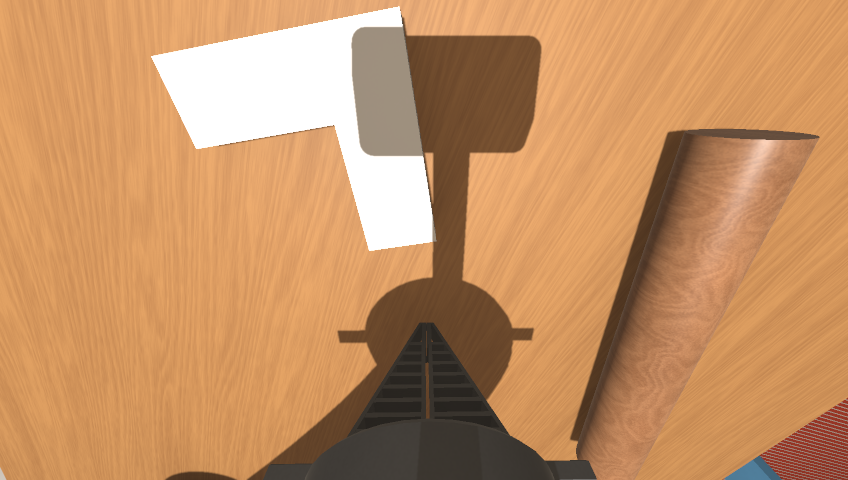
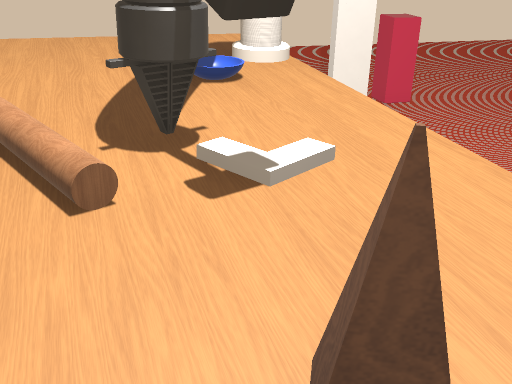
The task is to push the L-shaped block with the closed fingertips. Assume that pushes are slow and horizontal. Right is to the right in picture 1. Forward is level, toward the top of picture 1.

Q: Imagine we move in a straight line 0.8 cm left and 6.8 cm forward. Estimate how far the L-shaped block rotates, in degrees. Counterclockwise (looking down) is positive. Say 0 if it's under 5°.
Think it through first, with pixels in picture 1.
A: The push goes from [426, 329] to [408, 210].
In picture 1, it goes mostly up.
The center of mass is at [335, 126].
The push's line passes right of the center of mass.
Pushing up, right of the center of mass, turns it counterclockwise.
Answer: 6
